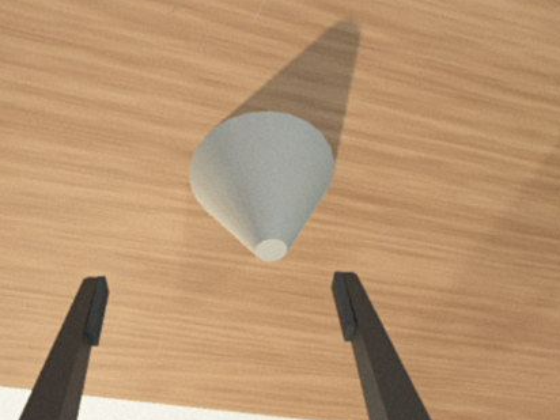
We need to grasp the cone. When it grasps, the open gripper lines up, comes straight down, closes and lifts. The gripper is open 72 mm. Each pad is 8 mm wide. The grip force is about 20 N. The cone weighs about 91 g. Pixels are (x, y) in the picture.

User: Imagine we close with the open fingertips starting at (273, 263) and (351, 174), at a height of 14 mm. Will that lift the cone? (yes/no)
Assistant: no
